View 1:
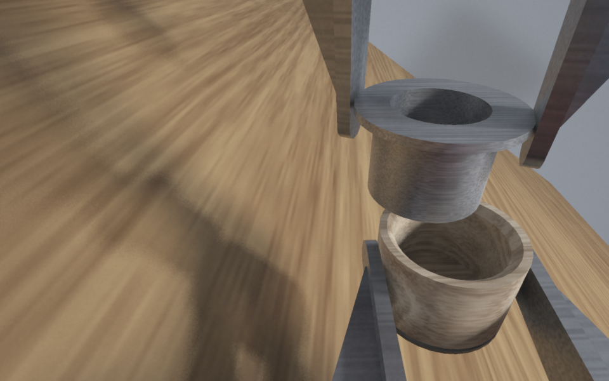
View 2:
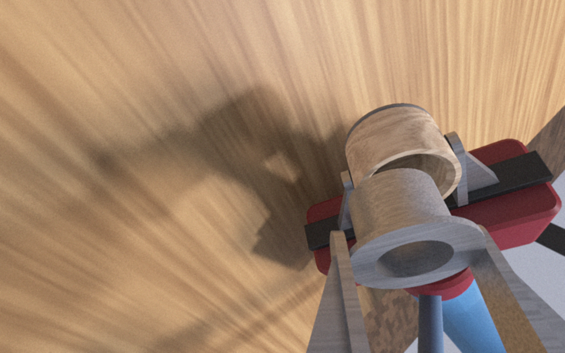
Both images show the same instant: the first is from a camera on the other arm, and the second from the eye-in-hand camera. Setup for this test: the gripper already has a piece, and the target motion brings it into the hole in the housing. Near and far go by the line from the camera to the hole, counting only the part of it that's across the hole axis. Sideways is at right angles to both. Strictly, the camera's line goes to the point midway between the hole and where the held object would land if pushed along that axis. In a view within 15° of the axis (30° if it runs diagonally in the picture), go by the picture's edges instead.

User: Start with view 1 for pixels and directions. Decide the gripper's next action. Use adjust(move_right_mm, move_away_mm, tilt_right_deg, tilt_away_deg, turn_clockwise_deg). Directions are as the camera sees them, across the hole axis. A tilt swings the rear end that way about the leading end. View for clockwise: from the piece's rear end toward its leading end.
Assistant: adjust(9.3, -4.5, -1, 0, 0)
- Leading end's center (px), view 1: x=421, y=188
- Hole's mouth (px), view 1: x=451, y=231
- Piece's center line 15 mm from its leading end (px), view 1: x=432, y=135
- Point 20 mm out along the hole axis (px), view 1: x=471, y=162
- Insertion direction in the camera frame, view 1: [0.03, 0.82, 0.57]
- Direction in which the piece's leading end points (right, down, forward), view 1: [0.03, 0.81, 0.58]
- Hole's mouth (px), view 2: x=407, y=186
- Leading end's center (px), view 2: x=390, y=197
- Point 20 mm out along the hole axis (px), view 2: x=428, y=235
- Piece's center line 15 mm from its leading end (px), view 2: x=405, y=237
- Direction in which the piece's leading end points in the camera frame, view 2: [-0.05, -0.74, 0.68]
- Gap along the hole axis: 8.1 mm
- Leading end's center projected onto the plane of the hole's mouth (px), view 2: x=383, y=179
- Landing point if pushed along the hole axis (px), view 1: x=416, y=212

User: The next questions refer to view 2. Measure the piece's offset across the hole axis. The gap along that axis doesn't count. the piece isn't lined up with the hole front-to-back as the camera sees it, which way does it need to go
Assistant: back, away from the camera

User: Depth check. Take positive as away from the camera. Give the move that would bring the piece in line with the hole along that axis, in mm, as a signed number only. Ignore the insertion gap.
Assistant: +8.0
